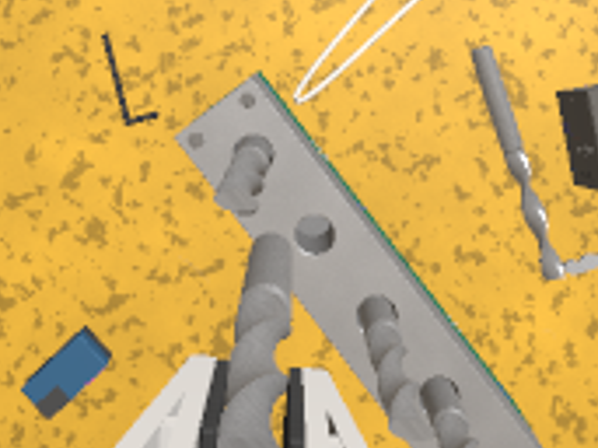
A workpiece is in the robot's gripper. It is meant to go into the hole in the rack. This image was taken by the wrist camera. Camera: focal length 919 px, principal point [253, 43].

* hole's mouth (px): [314, 235]
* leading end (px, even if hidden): [271, 252]
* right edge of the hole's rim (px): [334, 235]
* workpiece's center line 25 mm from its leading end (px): [268, 276]
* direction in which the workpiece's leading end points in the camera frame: [0.04, 0.00, 1.00]
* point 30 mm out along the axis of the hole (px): [317, 256]
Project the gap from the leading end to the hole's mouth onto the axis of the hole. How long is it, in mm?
Unclear when looking along the axis: probably 49 to 82 mm. A look from the side would settle it.
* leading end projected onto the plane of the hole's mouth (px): [275, 208]
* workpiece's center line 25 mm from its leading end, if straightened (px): [268, 276]
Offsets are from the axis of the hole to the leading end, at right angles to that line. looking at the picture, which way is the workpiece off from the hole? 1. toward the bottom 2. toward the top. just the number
2
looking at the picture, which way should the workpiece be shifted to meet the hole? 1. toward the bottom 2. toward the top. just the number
1
